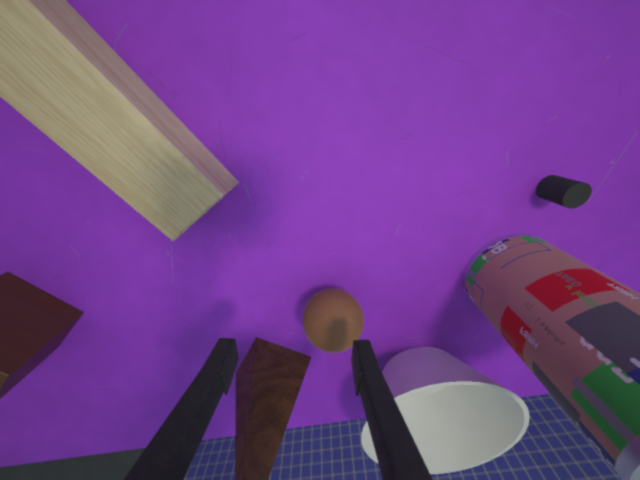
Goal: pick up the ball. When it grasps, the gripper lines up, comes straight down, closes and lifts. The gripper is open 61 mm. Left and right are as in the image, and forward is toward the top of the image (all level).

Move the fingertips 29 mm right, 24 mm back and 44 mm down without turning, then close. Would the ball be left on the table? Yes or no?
No

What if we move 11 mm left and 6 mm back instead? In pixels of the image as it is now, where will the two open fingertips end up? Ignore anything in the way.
[218, 356] and [330, 357]

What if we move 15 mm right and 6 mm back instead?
[266, 356] and [378, 357]

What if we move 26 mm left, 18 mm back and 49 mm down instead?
[225, 310] and [308, 312]

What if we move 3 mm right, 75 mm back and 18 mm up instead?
[250, 462] and [352, 463]

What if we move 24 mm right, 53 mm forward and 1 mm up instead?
[274, 264] and [413, 266]

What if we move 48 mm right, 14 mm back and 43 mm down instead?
[324, 311] and [410, 313]

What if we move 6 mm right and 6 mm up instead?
[246, 358] and [365, 359]
